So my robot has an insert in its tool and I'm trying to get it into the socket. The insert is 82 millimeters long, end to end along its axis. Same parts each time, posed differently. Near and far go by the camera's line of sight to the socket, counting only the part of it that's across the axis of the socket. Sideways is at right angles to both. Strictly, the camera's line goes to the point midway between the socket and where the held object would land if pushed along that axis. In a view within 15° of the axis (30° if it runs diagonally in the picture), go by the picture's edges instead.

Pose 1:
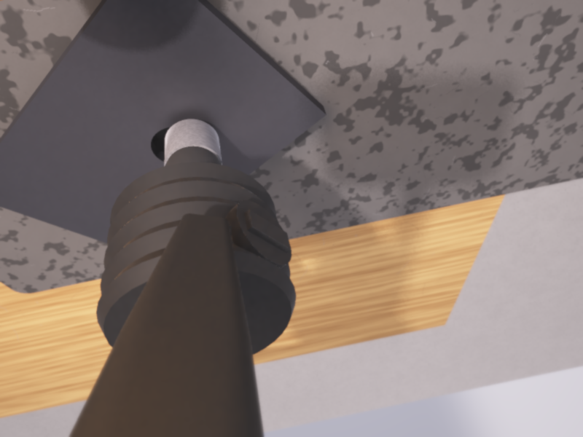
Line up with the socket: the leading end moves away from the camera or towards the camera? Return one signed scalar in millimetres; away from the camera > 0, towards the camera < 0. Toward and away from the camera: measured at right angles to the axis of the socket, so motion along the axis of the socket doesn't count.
6.7

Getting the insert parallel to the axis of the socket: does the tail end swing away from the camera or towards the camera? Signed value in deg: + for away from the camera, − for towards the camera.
7.9
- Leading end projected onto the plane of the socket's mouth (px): (192, 134)
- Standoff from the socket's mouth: 3.7 mm

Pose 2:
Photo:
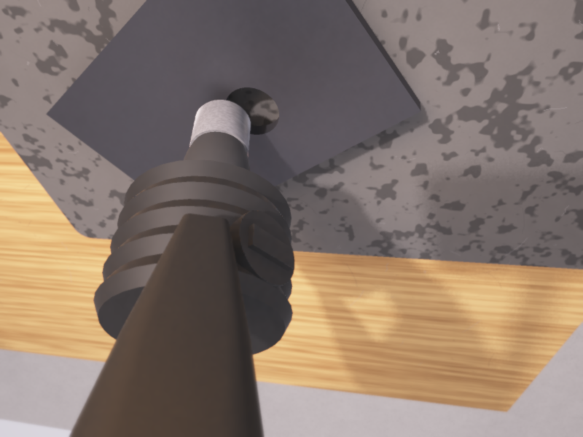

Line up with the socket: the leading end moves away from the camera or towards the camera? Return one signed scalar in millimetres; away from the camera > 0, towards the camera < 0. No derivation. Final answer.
-6.1
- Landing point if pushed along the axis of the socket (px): (226, 114)
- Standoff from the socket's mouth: 4.3 mm

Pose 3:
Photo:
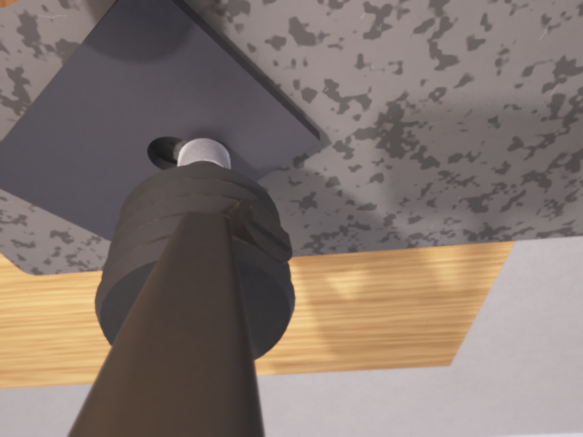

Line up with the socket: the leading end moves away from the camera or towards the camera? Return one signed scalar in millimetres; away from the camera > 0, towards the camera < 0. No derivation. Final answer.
6.5

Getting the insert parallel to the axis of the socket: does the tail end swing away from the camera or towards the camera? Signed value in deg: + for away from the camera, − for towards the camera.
15.7
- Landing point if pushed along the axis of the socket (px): (206, 151)
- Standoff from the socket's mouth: 5.0 mm

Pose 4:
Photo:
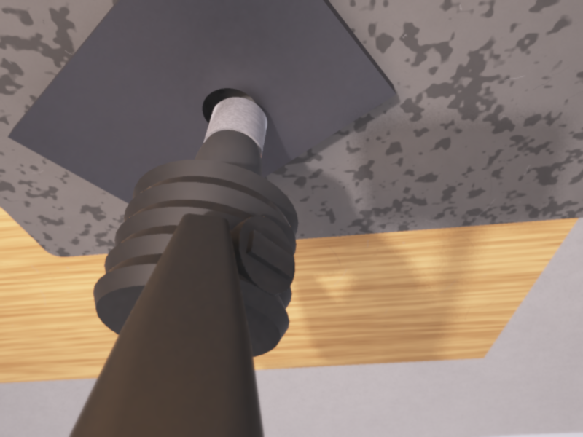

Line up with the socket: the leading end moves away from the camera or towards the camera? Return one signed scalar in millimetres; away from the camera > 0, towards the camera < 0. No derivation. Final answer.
-0.5

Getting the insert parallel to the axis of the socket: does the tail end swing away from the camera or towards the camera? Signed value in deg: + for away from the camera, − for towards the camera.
-2.0
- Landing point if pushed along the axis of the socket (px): (240, 114)
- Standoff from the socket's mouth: 2.5 mm

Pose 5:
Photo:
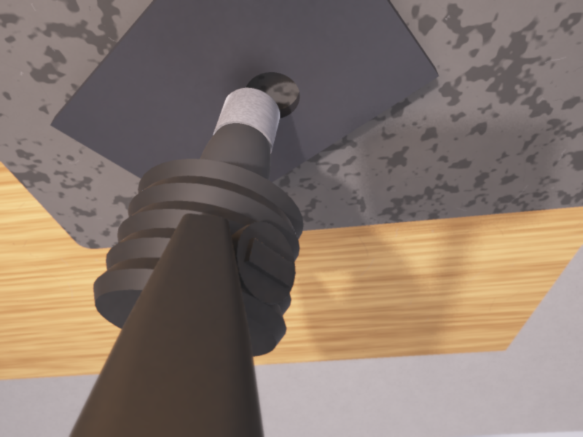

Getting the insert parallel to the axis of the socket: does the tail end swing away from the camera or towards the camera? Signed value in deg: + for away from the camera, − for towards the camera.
-5.6
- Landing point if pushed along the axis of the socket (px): (253, 96)
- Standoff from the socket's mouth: 8.0 mm

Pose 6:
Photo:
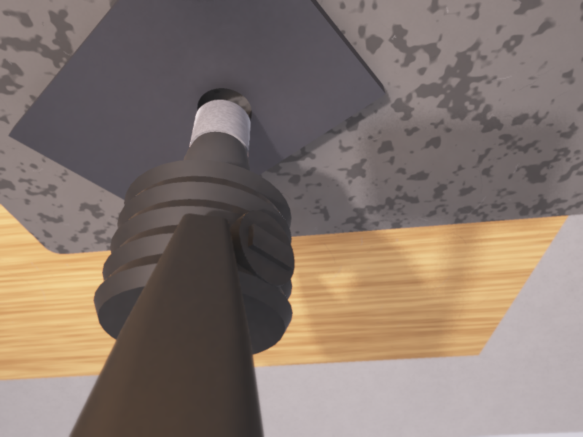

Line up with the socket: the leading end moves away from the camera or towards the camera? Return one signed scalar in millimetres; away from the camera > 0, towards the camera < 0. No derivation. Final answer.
0.0

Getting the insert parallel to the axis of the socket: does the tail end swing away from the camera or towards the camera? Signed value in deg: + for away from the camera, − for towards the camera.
0.0
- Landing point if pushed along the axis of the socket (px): (224, 111)
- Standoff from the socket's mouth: 6.0 mm
